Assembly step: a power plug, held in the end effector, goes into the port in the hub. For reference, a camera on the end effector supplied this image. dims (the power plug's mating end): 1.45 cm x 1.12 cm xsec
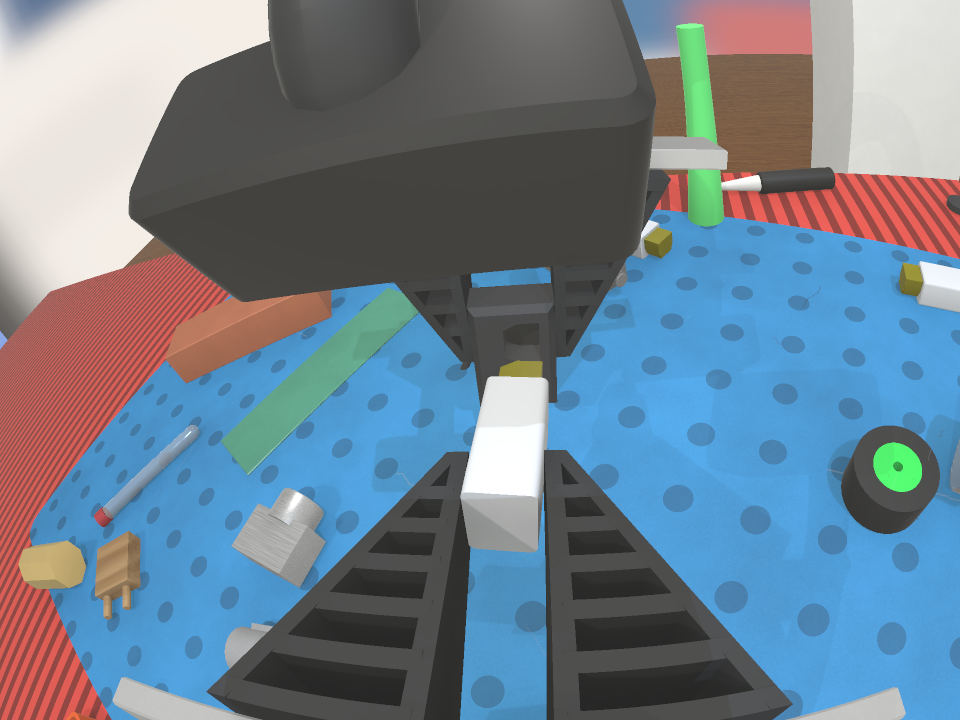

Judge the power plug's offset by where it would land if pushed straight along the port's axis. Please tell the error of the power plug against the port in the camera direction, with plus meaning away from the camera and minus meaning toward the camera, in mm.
-5.6 mm
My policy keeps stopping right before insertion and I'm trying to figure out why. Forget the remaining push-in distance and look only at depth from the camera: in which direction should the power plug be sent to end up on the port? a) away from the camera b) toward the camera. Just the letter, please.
a
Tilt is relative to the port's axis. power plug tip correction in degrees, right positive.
-5
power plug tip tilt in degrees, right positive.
5
